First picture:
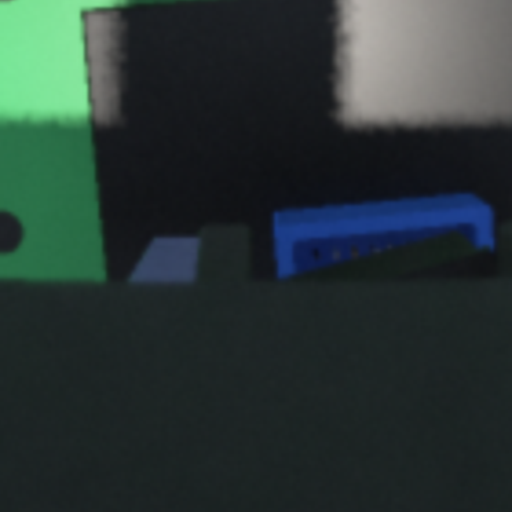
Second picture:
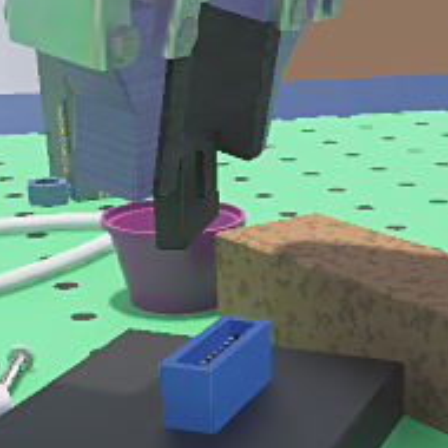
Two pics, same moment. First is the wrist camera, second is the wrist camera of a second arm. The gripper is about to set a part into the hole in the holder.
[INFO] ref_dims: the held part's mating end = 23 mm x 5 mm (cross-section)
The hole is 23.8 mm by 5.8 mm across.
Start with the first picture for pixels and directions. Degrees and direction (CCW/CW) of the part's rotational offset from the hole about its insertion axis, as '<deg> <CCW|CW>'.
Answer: 10 CCW

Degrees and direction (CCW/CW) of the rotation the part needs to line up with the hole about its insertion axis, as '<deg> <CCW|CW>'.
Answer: 10 CW

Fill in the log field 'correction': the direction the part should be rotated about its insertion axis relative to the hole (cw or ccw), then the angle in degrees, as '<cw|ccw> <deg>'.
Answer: cw 10

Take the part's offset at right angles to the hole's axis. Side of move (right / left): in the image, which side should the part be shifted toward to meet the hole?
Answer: Right

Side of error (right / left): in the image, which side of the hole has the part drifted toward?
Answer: Left

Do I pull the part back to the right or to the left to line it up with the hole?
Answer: right

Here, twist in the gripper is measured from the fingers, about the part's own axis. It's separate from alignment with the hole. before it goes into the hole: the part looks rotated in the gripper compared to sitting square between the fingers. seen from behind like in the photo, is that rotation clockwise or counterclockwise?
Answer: counterclockwise

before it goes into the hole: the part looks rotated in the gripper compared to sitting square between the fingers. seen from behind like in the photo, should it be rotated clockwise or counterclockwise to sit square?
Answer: clockwise

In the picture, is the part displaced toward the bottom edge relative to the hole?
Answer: No

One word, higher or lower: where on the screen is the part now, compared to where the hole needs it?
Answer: higher

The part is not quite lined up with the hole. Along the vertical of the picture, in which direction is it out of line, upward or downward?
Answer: Upward
